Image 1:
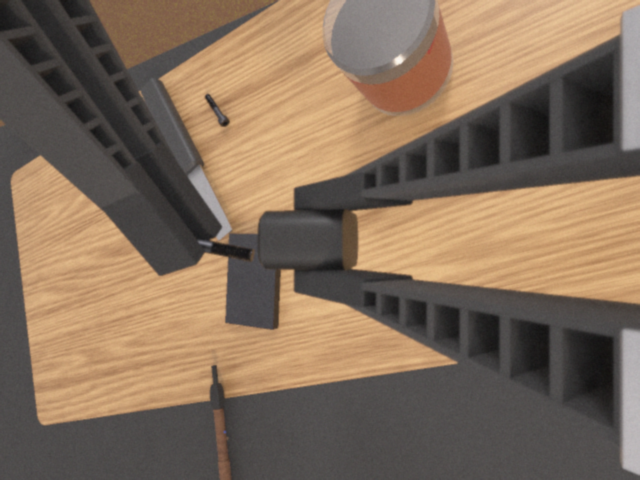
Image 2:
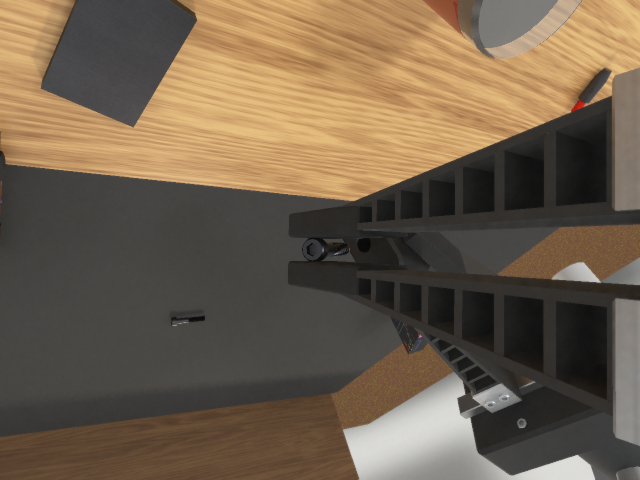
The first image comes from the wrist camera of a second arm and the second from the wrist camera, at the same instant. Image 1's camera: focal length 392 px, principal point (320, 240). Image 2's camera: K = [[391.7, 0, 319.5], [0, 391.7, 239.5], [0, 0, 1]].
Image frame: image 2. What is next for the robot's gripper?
Tilt the held screw's back end 14.5° away from the camera, pivoting on its tip. Move the held screw 2.1 mm up in the image and 3.1 mm toward the camera. Then guide it straight in.
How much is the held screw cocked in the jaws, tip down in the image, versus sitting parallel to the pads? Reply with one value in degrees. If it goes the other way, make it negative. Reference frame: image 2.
-0.9
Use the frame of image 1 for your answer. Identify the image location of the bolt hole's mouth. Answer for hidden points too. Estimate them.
(276, 245)
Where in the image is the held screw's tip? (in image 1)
(252, 255)
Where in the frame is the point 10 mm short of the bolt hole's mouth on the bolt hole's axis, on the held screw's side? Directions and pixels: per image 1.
(249, 245)
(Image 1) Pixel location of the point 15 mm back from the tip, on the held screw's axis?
(211, 247)
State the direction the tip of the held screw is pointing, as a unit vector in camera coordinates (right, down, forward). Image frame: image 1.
[0.98, 0.19, -0.07]
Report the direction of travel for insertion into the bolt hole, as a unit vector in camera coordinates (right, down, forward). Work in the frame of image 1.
[0.97, 0.00, -0.22]
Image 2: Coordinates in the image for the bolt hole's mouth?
(362, 244)
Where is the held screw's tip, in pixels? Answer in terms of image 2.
(343, 249)
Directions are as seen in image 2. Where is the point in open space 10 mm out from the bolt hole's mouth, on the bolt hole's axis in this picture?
(348, 243)
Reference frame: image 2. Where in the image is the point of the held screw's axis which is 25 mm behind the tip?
(317, 249)
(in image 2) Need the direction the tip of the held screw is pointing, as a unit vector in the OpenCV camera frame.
[0.41, 0.01, 0.91]
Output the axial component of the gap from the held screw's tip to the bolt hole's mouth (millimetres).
8.9 mm
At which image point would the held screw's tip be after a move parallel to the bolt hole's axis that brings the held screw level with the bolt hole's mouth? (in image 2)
(356, 249)
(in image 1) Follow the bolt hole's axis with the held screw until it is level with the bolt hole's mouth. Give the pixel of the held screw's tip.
(276, 255)
